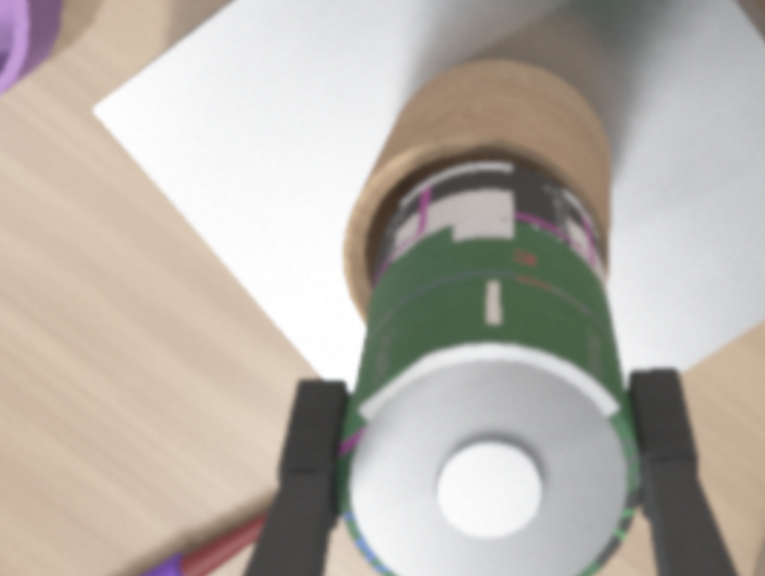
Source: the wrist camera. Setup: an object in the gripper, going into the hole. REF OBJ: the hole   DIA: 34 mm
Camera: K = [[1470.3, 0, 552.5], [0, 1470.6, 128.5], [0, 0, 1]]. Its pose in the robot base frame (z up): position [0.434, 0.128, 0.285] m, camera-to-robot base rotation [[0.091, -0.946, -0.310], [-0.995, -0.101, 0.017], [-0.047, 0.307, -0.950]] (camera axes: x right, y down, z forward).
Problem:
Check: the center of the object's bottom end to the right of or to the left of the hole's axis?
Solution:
right
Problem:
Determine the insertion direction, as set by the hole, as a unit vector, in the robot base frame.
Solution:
[0.00, 0.00, -1.00]
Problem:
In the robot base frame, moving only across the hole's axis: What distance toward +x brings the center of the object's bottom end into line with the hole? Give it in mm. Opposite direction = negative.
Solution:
-1.0
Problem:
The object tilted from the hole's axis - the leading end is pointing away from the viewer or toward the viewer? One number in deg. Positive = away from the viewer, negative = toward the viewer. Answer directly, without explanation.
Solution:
2
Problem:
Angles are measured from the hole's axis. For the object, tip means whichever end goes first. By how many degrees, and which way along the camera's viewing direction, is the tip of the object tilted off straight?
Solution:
2° away from the camera
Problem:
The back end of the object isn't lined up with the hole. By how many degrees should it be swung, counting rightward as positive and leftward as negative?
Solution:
-5°
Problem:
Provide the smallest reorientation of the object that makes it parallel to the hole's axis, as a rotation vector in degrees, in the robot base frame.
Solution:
[-5, -1, 0]
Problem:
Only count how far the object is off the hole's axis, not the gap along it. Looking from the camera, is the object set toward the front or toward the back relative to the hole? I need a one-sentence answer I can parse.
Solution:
It is set toward the front.
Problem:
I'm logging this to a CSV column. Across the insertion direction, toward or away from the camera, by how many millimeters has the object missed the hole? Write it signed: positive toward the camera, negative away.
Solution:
1.4
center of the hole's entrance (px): [474, 264]
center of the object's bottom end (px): [490, 268]
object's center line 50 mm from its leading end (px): [489, 435]
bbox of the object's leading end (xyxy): [378, 162, 601, 369]
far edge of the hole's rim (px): [451, 363]
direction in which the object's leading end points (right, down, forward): [-0.04, -0.29, 0.96]
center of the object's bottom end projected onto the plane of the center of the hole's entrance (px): [492, 260]
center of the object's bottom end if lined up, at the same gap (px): [472, 273]
